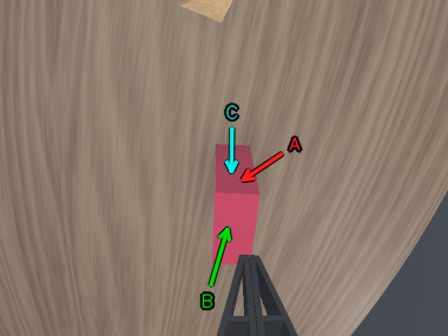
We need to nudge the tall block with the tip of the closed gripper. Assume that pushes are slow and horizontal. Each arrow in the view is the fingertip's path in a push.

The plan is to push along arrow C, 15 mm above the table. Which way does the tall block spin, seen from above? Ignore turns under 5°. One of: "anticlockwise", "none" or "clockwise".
none
